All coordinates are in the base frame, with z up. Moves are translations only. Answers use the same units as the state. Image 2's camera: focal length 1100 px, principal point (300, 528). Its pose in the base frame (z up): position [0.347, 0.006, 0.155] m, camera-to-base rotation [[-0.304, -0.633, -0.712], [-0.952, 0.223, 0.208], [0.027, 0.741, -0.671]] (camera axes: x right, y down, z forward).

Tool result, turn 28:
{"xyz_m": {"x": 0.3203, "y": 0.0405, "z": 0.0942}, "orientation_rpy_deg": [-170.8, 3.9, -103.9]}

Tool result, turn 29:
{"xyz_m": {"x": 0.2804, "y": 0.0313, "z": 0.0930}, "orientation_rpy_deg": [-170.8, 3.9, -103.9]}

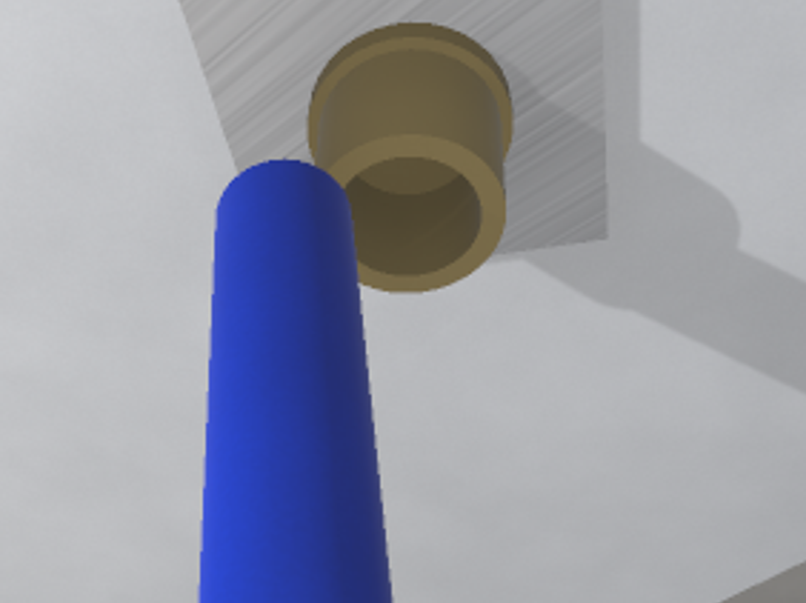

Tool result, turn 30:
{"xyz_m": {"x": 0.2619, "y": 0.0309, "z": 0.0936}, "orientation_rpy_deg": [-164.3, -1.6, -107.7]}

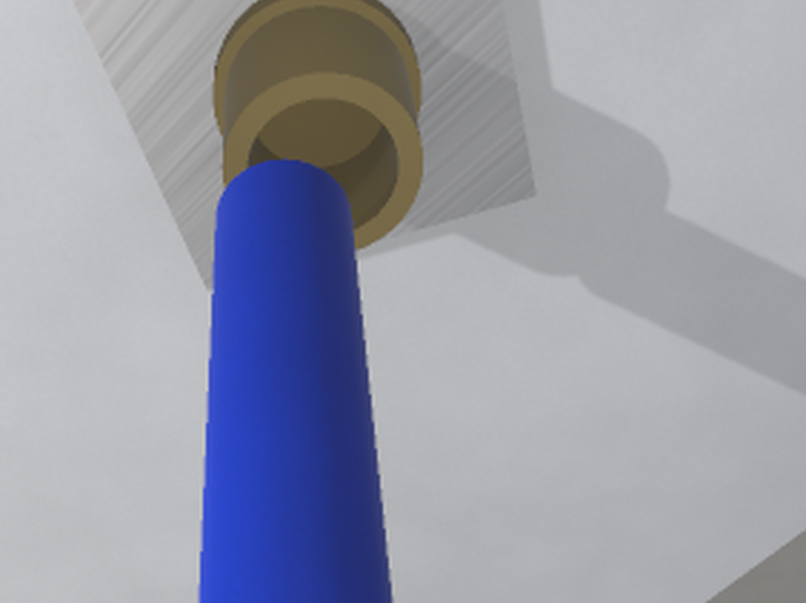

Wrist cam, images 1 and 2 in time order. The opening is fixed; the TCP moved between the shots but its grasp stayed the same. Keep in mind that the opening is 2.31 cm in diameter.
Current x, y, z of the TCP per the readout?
{"x": 0.2619, "y": 0.0309, "z": 0.0936}
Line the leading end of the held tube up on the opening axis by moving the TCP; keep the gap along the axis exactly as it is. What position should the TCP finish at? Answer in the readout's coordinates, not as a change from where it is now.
{"x": 0.2617, "y": 0.0245, "z": 0.0936}
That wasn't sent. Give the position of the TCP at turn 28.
{"x": 0.3203, "y": 0.0405, "z": 0.0942}
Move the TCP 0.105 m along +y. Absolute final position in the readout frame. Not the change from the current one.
{"x": 0.2619, "y": 0.1359, "z": 0.0936}
